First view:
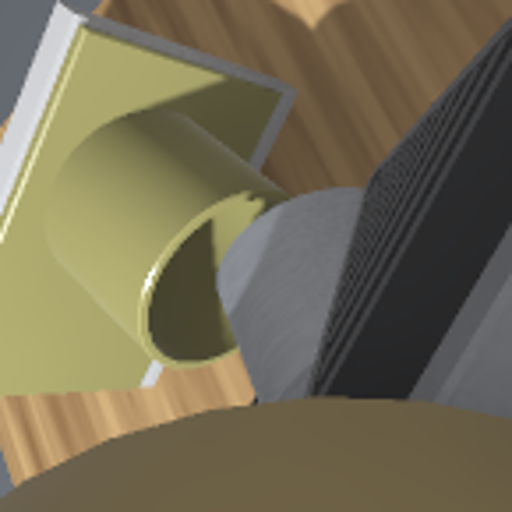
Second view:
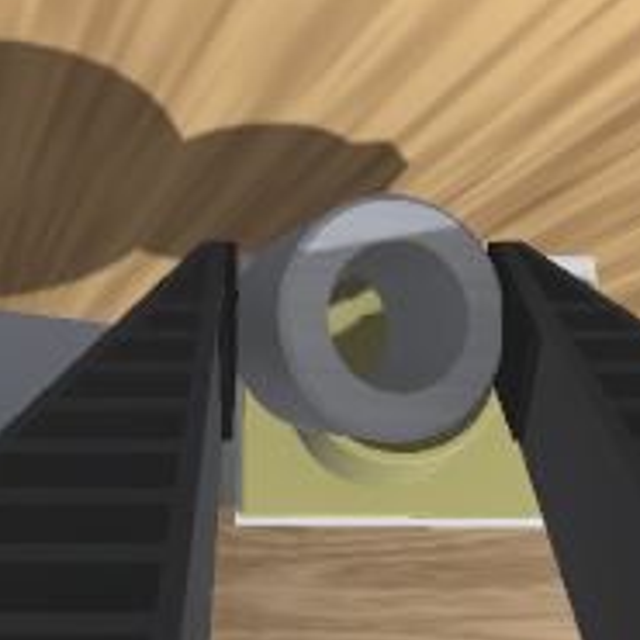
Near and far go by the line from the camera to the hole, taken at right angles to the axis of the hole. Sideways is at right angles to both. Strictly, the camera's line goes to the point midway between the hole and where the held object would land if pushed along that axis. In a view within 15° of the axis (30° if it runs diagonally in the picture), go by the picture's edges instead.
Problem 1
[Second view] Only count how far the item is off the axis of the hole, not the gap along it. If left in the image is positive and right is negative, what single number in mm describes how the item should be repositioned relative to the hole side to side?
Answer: -12.4 mm
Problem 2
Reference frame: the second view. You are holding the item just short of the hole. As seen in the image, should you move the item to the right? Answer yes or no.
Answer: Yes
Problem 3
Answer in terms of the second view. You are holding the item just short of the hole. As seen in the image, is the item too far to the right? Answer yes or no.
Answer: No
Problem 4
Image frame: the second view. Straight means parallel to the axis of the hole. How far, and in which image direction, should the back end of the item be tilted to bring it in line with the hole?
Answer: 20.9° to the left
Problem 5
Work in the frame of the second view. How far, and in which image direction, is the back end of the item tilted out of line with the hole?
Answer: 20.9° to the right
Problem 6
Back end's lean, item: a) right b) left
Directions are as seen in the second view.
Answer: a
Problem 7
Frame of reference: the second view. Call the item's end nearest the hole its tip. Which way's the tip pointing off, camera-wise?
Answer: Away from the camera.
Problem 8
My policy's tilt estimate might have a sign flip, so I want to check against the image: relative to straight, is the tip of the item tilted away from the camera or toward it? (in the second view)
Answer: The tip is tilted away from the camera.
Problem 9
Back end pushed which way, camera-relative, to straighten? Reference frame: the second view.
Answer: Away from the camera.
